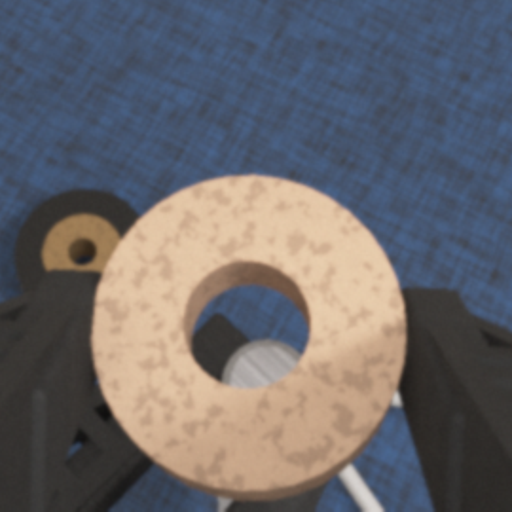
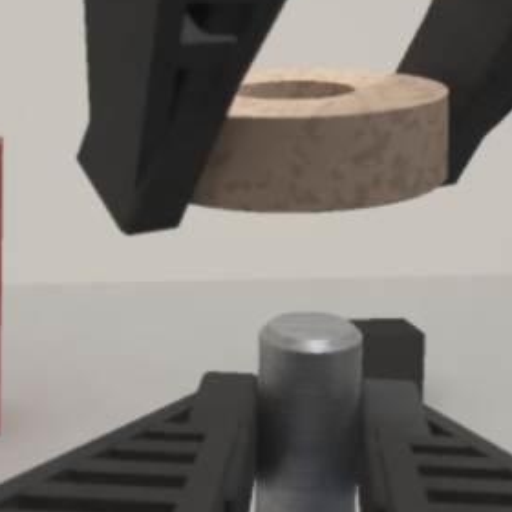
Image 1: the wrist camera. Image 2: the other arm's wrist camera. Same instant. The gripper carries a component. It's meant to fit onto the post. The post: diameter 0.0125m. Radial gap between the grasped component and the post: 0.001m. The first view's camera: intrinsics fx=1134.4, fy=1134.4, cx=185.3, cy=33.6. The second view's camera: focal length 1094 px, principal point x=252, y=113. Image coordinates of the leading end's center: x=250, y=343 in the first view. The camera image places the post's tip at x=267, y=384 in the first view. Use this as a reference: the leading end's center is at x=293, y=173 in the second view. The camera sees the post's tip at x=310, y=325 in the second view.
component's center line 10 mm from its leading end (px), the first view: x=246, y=323
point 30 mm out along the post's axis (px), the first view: x=274, y=331
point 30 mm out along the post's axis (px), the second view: x=319, y=78
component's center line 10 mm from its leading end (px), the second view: x=292, y=90
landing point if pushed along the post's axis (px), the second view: x=289, y=326
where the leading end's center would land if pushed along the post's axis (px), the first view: x=249, y=375
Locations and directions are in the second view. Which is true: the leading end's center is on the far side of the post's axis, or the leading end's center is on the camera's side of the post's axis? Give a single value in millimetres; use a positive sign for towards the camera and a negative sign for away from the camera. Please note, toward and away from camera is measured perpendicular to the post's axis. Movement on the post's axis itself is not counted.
+0.9
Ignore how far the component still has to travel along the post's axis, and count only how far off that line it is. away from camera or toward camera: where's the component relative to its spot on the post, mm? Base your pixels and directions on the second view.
toward camera, 0.9 mm
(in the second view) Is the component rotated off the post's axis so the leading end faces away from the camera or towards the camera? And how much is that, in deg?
away, 2°
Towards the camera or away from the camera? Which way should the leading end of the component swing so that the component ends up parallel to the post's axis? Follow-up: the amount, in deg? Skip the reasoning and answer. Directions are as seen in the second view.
towards, 2°
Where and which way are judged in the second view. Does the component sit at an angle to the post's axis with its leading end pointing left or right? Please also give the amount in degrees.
right, 2°
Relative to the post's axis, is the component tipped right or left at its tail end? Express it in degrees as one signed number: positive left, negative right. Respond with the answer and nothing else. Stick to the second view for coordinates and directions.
+2
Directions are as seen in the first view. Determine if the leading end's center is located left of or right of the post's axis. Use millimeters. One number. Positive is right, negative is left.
-2.5
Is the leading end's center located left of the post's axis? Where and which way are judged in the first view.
yes
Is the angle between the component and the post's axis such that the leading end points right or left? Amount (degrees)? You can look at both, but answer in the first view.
right, 3°
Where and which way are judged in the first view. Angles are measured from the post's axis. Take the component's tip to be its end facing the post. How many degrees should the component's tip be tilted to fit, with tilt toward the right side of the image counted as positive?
-3°
